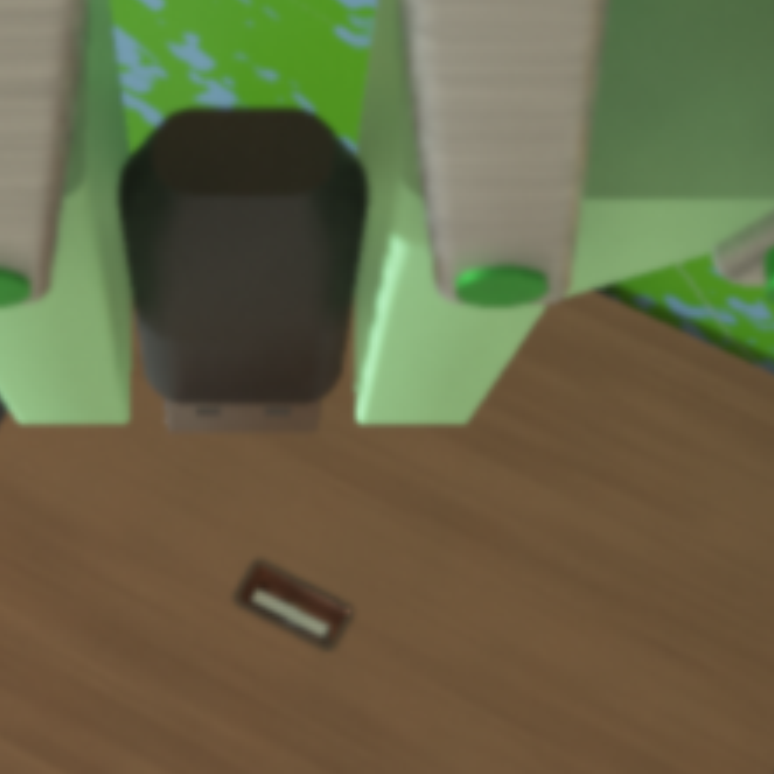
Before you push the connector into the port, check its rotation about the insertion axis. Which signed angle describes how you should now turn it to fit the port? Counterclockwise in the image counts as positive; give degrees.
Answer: -29°

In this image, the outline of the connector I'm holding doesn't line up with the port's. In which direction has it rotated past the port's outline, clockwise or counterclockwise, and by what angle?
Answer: Counterclockwise, 29°.

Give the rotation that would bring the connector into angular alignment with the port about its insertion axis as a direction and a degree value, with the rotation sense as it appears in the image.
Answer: clockwise 29 deg

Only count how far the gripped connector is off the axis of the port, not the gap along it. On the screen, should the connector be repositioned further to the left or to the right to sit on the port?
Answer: It should be repositioned further to the left.

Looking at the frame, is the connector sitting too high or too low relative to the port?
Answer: Too low

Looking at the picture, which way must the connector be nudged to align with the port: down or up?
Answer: Up

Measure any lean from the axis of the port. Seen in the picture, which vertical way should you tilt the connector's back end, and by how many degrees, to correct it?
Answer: Up, 2°

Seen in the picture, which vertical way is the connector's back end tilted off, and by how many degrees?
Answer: Down, 2°

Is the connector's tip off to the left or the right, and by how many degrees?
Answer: The left, 6°
